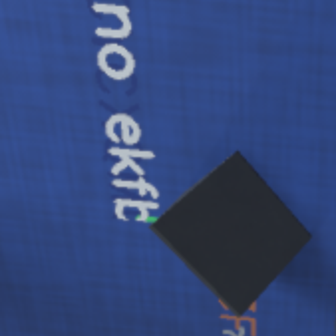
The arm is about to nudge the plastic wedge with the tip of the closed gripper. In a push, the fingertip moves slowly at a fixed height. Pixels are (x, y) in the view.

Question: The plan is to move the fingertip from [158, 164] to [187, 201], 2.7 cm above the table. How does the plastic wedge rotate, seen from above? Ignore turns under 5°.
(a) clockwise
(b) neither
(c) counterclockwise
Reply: b
